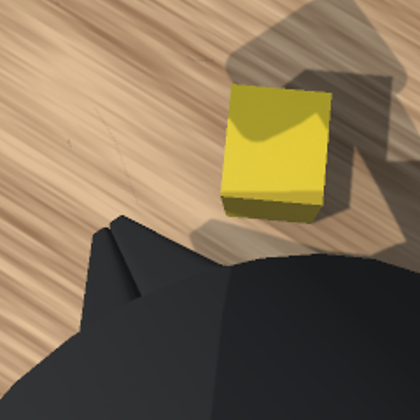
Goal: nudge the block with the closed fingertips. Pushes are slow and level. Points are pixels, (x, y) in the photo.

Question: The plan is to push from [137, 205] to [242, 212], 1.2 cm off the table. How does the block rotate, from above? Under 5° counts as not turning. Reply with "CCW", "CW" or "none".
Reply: CCW
